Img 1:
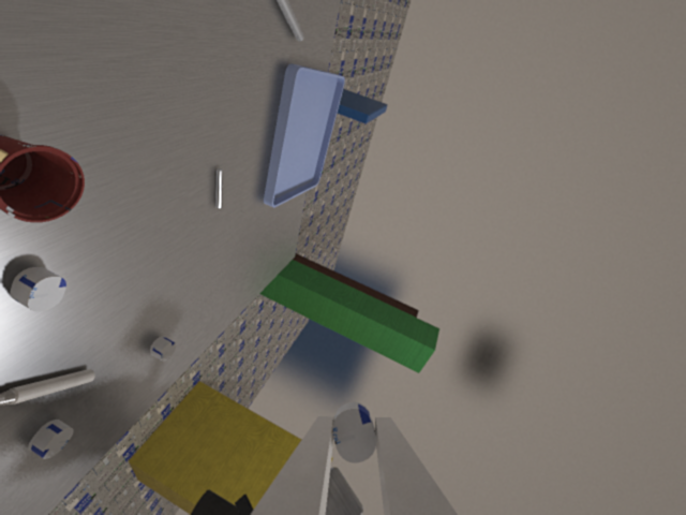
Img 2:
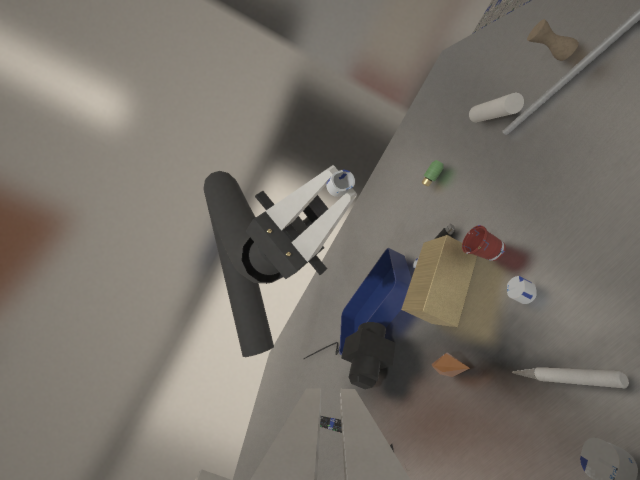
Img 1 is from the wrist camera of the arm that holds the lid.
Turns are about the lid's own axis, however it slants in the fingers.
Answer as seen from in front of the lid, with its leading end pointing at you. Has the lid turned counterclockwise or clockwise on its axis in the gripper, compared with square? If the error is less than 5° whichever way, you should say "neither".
Clockwise

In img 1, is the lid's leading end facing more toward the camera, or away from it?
Away
